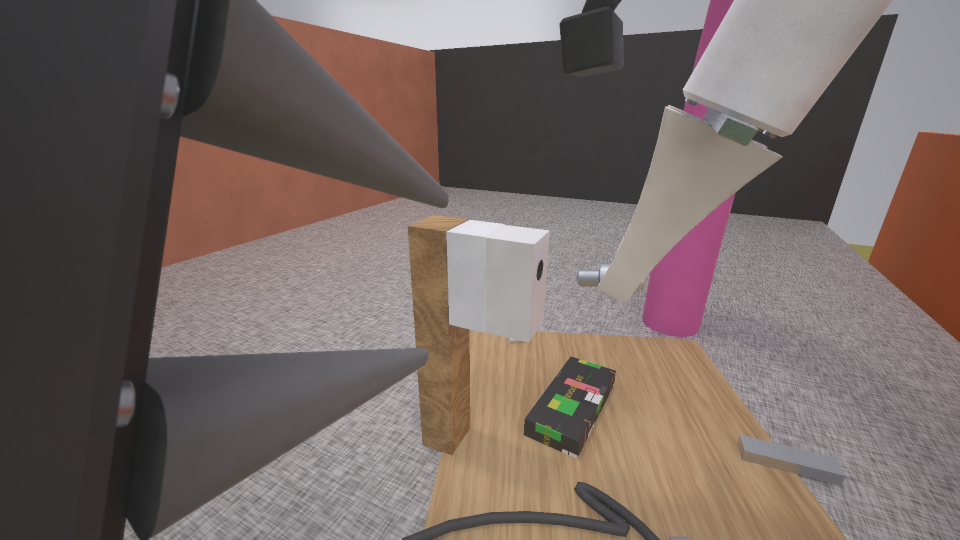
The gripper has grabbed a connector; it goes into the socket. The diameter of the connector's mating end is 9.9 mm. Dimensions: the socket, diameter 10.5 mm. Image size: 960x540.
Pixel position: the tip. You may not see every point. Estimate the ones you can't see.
[577, 277]
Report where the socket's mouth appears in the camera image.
[540, 270]
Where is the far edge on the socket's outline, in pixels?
[542, 270]
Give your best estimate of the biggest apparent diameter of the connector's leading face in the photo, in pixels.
12
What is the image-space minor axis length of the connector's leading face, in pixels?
3
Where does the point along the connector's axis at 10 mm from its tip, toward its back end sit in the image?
[595, 278]
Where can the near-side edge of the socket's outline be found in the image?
[537, 269]
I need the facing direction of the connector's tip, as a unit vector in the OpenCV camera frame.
[-0.90, -0.01, 0.44]
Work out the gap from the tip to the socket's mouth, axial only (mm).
23.3
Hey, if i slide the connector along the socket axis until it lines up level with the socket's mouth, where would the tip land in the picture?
[539, 271]
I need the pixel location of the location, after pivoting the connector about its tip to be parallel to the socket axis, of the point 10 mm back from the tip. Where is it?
[595, 280]
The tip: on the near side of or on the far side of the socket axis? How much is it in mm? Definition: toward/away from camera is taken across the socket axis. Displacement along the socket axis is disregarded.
Can't tell exactly from this view: probably between 1.0 mm to the near side and 9.0 mm to the far side. I'd look again from closer, or from another side.
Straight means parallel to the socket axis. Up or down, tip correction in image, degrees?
Up 9°
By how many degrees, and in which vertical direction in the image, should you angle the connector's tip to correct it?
9° up
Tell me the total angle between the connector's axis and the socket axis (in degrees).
9
